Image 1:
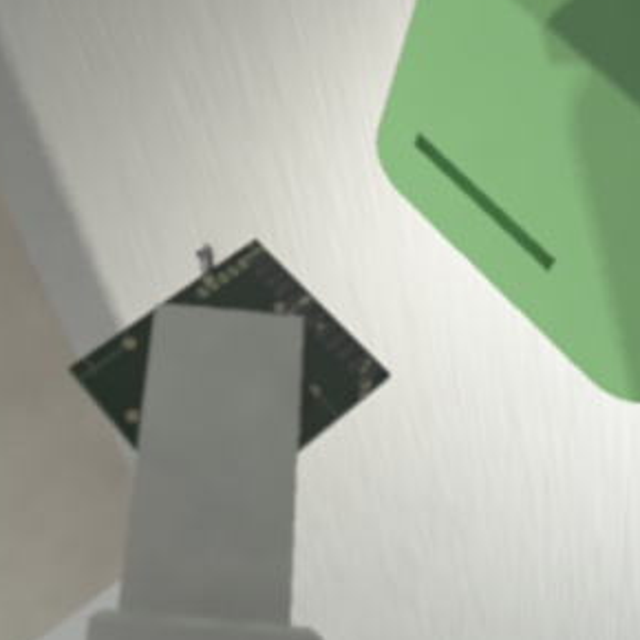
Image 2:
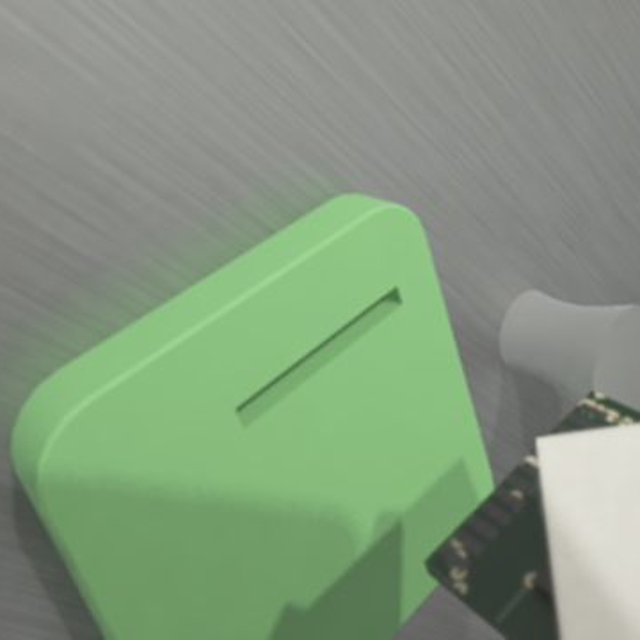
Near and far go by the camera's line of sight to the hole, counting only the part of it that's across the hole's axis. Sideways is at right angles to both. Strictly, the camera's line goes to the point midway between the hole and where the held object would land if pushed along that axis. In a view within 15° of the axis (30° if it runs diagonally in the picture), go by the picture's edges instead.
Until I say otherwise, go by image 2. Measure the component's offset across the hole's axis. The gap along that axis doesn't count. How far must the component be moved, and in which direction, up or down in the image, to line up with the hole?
1.8 mm up

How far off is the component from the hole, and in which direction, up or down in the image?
1.8 mm down

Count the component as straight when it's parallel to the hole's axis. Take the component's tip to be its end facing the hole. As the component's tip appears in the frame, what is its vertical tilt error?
Tip tilted up

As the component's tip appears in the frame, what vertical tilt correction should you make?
Tip tilted down

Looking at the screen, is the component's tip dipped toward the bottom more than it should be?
No

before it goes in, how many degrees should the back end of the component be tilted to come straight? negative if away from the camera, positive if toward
-2°

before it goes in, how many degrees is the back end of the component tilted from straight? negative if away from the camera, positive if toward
+2°

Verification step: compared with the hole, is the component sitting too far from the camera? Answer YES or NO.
YES

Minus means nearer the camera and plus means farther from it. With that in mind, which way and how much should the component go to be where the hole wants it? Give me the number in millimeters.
-1.8 mm

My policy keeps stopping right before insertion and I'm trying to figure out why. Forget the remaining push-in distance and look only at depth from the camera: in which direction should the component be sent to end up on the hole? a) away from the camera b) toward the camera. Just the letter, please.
b
